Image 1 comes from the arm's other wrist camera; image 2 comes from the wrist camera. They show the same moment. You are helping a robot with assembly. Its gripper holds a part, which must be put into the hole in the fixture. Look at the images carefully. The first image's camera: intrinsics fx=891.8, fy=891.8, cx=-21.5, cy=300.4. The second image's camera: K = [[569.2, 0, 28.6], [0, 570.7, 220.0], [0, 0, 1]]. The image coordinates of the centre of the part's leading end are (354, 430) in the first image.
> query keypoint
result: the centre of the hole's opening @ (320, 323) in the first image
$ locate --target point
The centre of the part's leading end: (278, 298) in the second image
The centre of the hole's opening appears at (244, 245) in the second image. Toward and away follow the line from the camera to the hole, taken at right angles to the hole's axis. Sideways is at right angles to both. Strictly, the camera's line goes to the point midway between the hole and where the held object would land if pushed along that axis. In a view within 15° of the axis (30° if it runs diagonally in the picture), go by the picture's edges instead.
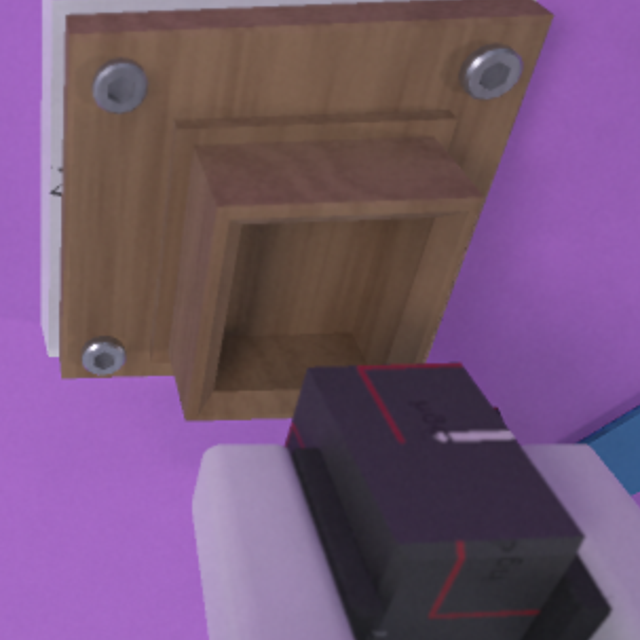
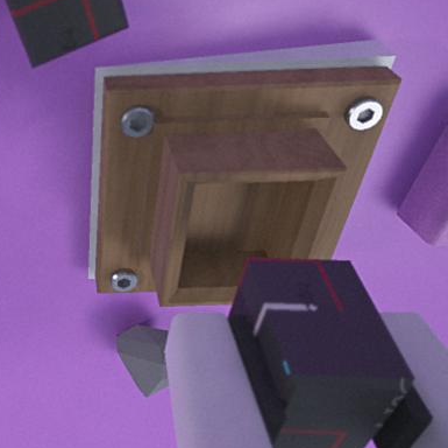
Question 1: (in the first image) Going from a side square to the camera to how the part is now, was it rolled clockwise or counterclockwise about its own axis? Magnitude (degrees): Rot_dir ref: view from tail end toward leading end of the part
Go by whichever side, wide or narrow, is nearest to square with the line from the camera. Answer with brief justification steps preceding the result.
Across its leading end, its midline runs from (292, 432) to (416, 428)
Square to the camera, that would run from (294, 455) to (417, 404)
So it's rolled about 32° clockwise
Final answer: Clockwise, 32°

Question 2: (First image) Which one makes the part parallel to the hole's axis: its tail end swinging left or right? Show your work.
Leading end at (354, 430)
20 mm back along its center line: (448, 607)
If it were straight, that would be at (435, 611)
The difference has a component of 13.5 px right
At about 13.09 px/mm, that's 13.5 / 13.09 = 1.0 mm
Its tail end leans asin(1.0 / 20) = 3° that way, so its leading end points left
Final answer: Left

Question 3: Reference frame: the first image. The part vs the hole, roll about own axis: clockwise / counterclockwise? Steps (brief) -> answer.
Across its leading end, its midline runs from (292, 432) to (416, 428)
Matched to the hole, that would run from (291, 434) to (417, 426)
So it's rolled about 2° clockwise
Final answer: Clockwise
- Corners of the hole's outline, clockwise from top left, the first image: (246, 235), (443, 228), (384, 398), (216, 403)
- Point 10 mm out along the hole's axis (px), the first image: (350, 386)
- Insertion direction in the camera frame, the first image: [0.00, -0.63, 0.78]
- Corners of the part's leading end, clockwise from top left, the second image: (251, 257), (339, 260), (302, 335), (225, 332)
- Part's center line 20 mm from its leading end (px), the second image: (323, 416)
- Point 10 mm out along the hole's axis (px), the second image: (263, 286)
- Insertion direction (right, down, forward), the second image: [0.00, -0.63, 0.78]
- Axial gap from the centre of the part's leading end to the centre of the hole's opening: 14.4 mm
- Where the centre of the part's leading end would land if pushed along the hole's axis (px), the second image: (250, 238)
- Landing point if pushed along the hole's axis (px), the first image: (312, 335)

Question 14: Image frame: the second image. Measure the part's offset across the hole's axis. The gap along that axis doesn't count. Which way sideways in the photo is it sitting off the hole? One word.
right

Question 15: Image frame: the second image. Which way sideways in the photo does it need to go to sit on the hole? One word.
left
